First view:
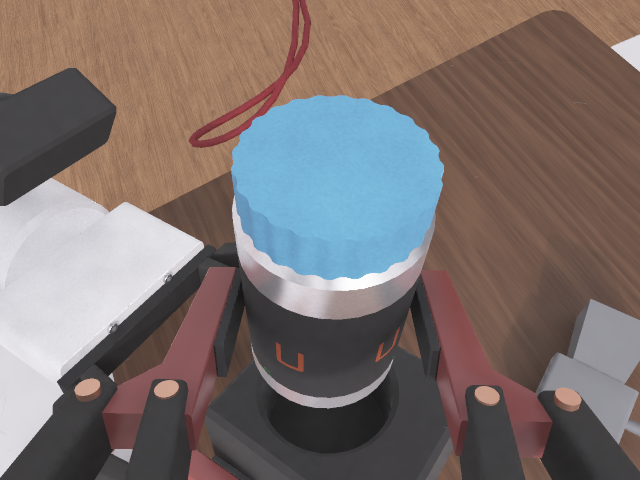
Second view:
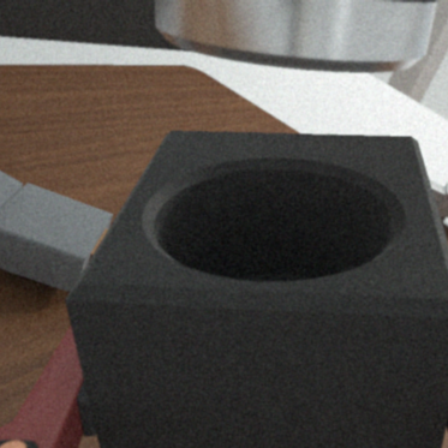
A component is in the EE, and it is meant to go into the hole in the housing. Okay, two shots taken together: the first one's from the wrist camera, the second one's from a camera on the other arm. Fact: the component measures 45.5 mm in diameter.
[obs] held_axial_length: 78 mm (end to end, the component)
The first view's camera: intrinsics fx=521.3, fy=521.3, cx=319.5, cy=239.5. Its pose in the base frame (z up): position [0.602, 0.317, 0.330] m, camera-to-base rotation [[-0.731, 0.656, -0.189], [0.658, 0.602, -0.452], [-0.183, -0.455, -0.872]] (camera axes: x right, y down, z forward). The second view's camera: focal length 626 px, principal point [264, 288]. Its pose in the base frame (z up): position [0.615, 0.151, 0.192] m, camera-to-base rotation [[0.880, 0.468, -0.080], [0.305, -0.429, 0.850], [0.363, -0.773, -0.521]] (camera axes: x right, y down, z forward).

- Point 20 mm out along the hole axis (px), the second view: [273, 110]
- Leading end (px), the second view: [289, 48]
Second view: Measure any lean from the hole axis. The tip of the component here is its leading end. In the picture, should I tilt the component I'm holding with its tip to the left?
No
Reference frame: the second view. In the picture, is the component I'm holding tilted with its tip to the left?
Yes
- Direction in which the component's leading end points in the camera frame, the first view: [-0.03, 0.63, 0.78]
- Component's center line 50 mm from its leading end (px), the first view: [331, 244]
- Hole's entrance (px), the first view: [327, 386]
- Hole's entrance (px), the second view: [273, 209]
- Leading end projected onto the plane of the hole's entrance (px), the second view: [287, 209]
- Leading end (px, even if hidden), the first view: [323, 341]
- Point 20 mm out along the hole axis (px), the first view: [328, 354]
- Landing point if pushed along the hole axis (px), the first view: [322, 392]
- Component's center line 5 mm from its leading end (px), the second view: [293, 17]
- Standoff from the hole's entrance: 31 mm
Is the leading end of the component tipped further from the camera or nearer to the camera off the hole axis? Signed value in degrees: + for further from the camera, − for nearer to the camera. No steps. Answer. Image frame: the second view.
-6
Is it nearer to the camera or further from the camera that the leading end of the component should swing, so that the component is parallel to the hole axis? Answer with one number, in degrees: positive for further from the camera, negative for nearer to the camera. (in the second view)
6
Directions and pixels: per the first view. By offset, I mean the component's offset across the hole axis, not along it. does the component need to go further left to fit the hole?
no
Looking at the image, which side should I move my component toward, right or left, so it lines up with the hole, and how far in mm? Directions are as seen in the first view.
Right, 2 mm
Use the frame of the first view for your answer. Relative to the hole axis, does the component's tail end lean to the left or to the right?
Right
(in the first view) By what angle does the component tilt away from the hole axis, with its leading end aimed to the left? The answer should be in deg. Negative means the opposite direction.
2
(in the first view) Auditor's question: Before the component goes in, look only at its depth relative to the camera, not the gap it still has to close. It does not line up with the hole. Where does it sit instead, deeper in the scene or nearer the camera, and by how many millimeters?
Nearer the camera, 2 mm
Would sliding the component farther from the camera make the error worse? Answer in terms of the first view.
No
